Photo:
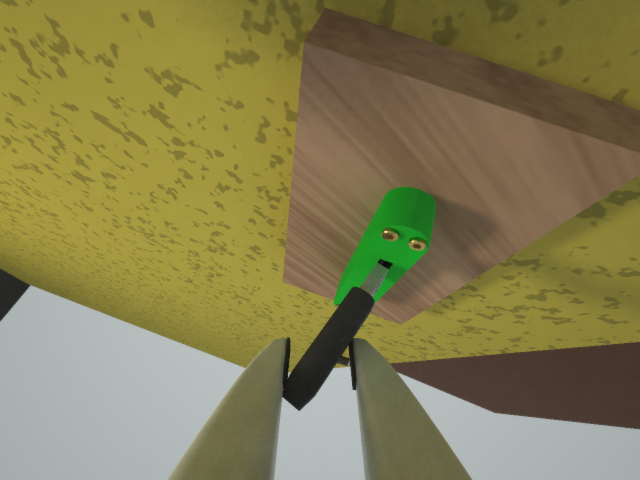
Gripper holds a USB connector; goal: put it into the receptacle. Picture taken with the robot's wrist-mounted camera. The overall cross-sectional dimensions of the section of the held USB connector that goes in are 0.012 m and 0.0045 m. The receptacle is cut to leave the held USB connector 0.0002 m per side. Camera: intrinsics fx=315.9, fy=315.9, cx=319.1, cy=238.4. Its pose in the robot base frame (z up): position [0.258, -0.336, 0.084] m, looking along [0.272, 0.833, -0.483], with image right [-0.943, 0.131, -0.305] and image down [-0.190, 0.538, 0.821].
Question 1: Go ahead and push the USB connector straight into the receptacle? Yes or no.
No. Tilt the USB connector's tail end 18.3° to the right, pivoting on its tip. Twist it 8.1° clockwise, as seen from its tail end. Then slide it straight in.
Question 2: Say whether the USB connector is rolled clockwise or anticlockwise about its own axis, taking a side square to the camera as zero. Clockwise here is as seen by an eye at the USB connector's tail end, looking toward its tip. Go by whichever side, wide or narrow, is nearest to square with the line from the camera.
anticlockwise
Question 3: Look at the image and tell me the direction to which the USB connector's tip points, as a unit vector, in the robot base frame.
[-0.31, 0.04, -0.95]
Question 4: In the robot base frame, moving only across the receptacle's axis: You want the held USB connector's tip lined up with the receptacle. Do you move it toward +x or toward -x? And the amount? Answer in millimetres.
0.0 mm
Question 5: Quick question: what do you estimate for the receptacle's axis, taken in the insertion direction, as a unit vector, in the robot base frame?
[0.00, 0.00, -1.00]
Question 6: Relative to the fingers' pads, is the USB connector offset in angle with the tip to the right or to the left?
right
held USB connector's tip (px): (380, 272)
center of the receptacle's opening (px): (381, 268)
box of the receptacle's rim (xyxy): [370, 258, 393, 276]
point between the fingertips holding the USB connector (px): (319, 342)
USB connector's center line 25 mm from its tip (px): (341, 329)
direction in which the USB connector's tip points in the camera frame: [0.59, -0.70, 0.41]
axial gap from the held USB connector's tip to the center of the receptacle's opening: 2.0 mm
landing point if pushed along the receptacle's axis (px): (381, 267)
